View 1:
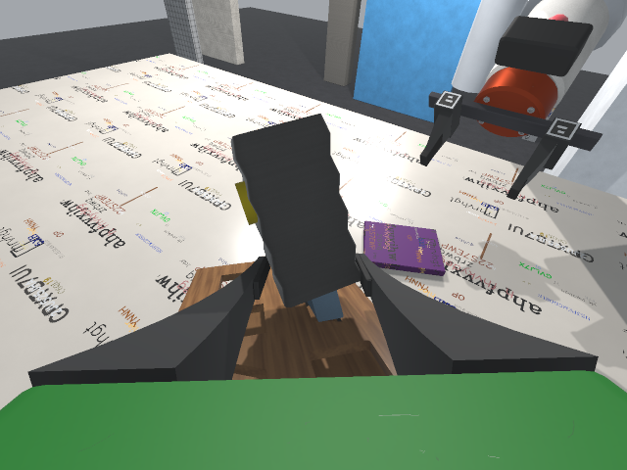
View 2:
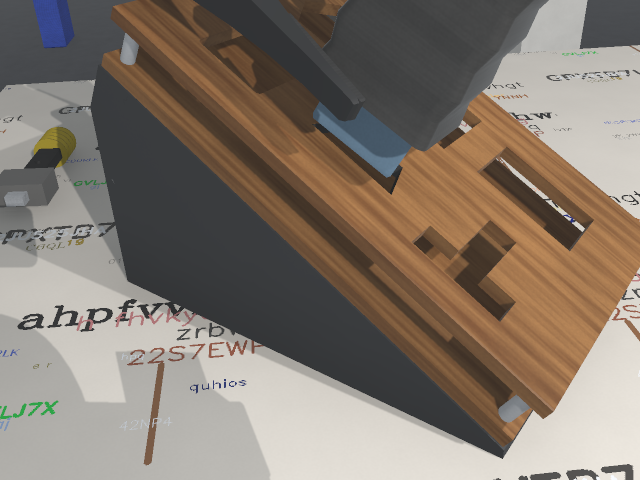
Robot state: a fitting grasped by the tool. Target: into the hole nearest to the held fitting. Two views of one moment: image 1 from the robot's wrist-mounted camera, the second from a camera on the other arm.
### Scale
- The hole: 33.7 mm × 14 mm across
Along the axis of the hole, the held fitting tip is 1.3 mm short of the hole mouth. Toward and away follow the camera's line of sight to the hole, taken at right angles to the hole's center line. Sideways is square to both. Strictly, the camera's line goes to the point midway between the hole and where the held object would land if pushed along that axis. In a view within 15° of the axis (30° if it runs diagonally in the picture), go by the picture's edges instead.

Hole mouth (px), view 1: (320, 307)
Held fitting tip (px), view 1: (322, 307)
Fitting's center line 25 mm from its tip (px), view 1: (311, 266)
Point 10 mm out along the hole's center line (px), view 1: (319, 290)
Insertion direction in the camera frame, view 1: [0.07, 0.96, 0.27]
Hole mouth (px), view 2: (363, 151)
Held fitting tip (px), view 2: (357, 142)
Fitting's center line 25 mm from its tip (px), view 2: (399, 78)
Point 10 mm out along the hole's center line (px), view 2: (377, 128)
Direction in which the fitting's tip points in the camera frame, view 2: [-0.47, 0.68, 0.56]
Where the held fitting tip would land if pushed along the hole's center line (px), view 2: (355, 145)
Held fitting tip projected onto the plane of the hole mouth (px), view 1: (323, 309)

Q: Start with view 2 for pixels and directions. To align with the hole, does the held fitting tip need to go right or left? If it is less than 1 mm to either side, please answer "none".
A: Right

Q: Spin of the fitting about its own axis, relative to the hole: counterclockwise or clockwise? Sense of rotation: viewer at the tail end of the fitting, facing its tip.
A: Counterclockwise

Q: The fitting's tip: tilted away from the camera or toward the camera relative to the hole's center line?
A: Toward

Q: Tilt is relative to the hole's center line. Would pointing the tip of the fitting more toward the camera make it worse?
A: Yes

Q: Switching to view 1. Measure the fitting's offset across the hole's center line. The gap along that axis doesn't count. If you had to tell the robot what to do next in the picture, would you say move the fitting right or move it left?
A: I'd say move it left.

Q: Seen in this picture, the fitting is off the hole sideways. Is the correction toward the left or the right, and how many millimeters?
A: Toward the left, 1.3 mm
